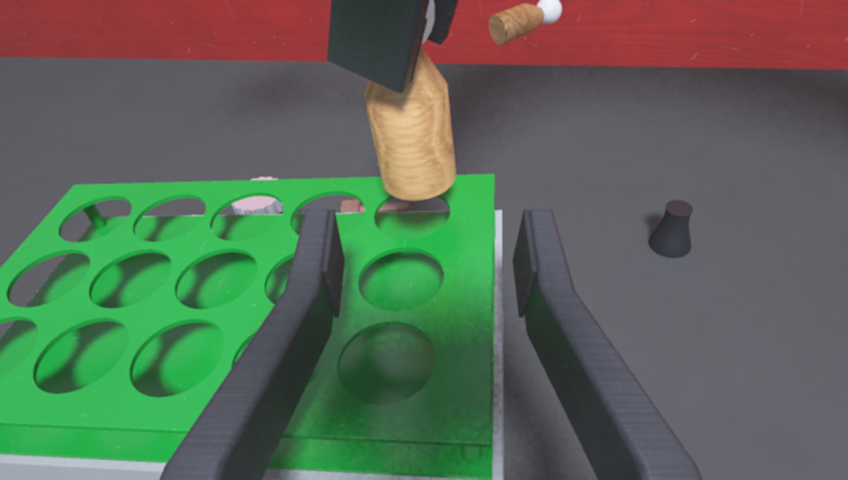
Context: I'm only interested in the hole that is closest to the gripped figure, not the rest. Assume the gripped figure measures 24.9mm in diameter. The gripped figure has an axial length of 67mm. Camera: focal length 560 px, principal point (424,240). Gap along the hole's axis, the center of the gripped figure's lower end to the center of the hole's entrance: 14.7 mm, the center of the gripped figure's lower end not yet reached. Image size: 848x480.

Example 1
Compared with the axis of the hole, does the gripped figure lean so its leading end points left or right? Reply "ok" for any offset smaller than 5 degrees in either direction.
ok

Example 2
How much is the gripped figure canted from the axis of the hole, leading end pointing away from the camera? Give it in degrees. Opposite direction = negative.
0

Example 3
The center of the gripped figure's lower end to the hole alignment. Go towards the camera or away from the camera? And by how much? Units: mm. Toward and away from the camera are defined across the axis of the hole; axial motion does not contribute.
Towards, 0.3 mm

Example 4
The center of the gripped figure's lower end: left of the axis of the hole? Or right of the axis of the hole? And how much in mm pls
Right, 4.3 mm
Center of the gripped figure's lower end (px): (419,177)
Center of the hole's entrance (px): (411,213)
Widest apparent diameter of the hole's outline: 77 px
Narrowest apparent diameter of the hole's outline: 49 px
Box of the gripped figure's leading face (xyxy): [384, 156, 454, 200]
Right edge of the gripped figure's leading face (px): (454,172)
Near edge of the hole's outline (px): (415,238)
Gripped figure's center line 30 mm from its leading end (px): (406,98)
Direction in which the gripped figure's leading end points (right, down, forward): [0.12, 0.72, 0.69]
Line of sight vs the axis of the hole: 50 degrees
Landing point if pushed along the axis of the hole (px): (424,210)
